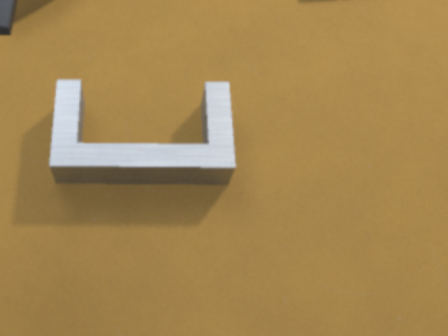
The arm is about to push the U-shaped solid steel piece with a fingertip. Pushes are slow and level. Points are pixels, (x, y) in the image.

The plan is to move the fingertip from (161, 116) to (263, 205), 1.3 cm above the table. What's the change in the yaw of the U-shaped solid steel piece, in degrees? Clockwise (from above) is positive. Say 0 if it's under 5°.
26
